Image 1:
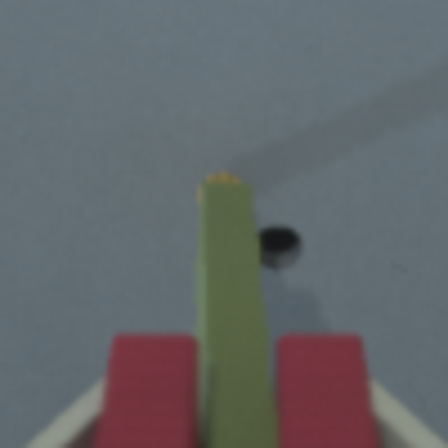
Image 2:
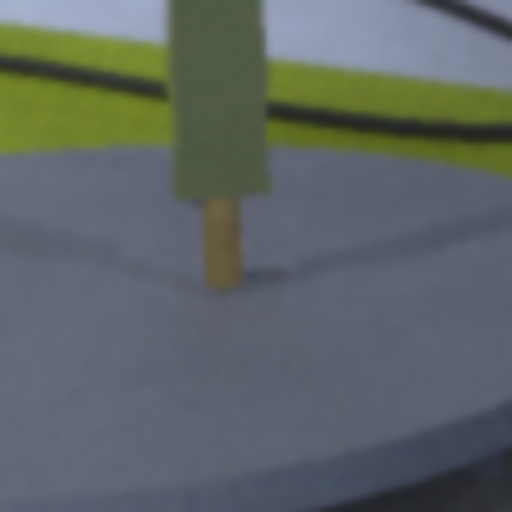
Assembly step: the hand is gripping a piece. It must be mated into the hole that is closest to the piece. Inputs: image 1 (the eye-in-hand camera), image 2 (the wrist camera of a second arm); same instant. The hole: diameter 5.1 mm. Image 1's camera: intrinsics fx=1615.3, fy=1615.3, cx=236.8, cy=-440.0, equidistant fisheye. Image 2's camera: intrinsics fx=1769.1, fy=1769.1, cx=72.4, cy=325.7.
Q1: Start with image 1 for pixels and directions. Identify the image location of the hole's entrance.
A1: (277, 247)
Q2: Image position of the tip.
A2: (221, 192)
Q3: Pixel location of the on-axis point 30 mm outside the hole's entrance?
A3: (285, 381)
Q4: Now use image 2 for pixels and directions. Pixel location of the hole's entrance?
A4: (265, 273)
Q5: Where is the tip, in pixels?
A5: (223, 284)
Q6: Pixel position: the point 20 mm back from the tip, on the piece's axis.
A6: (217, 112)
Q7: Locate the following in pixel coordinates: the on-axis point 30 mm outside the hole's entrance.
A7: (253, 21)
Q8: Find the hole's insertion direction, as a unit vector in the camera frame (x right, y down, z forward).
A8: [0.08, 0.95, 0.30]
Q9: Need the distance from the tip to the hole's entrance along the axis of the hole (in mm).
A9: 1.1
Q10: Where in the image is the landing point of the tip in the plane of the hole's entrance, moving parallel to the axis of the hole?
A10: (224, 293)
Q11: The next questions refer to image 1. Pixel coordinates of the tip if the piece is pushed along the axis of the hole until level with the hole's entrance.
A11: (221, 188)
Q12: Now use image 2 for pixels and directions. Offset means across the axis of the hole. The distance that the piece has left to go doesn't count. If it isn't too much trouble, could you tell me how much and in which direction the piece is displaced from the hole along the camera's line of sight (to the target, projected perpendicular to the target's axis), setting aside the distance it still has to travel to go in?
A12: 7.2 mm toward the camera
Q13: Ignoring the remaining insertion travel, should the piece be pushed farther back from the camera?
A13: Yes.
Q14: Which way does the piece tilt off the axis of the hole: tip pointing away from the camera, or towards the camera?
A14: Towards
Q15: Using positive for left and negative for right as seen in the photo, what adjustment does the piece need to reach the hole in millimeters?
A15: -4.9 mm
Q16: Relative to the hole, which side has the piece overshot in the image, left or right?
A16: Left
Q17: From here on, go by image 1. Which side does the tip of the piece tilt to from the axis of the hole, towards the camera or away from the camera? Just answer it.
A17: Towards
